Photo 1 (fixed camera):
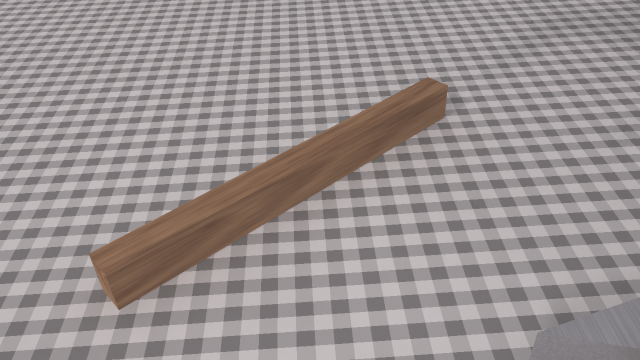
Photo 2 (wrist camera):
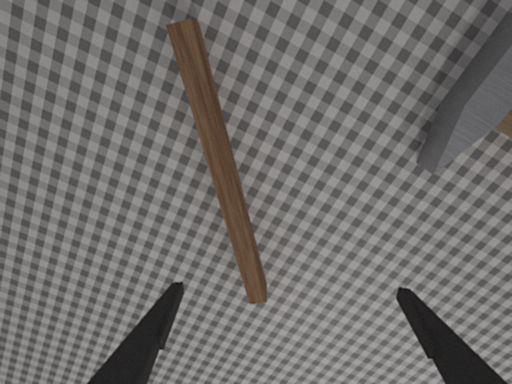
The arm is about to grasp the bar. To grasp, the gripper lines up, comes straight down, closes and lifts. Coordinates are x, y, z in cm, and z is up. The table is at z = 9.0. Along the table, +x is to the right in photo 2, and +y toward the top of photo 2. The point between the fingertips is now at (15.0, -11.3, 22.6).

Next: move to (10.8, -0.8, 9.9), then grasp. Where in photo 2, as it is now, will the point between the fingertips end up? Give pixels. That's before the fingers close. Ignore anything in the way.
(221, 31)

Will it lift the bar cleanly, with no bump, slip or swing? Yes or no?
Yes

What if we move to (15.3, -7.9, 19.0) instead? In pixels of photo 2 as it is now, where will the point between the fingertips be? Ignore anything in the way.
(294, 181)

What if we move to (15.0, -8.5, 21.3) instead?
(290, 214)
